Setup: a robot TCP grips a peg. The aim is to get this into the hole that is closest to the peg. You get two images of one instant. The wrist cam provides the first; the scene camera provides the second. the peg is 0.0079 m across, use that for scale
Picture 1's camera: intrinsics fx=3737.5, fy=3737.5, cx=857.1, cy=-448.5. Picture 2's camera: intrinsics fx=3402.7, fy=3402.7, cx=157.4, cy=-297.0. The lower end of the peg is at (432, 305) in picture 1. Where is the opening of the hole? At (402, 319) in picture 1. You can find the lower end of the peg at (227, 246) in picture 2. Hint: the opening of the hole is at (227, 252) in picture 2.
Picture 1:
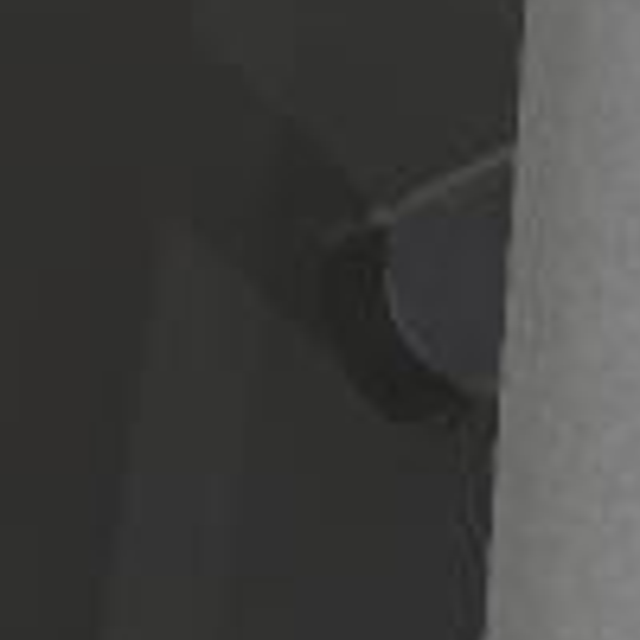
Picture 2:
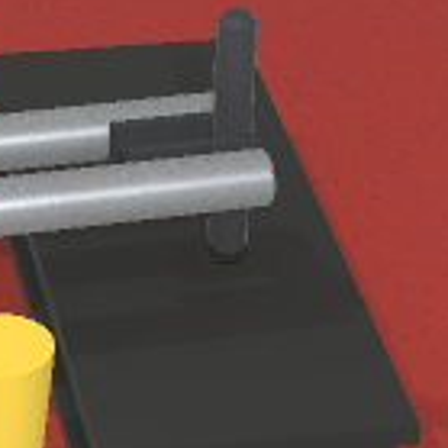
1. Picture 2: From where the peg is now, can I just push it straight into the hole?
Yes. It's lined up and straight, so guide it straight in.
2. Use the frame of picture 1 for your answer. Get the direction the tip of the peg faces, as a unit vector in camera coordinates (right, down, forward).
[-0.80, 0.45, 0.41]
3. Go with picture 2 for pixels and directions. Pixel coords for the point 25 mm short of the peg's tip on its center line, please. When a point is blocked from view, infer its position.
(232, 137)
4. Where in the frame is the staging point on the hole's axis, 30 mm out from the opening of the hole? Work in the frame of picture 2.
(232, 121)
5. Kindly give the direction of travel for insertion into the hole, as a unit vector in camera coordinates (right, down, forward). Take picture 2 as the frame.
[-0.03, 0.92, 0.38]
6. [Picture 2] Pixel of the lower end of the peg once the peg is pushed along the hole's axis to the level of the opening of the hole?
(227, 252)
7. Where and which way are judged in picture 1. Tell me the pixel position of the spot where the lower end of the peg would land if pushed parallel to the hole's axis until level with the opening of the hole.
(402, 320)
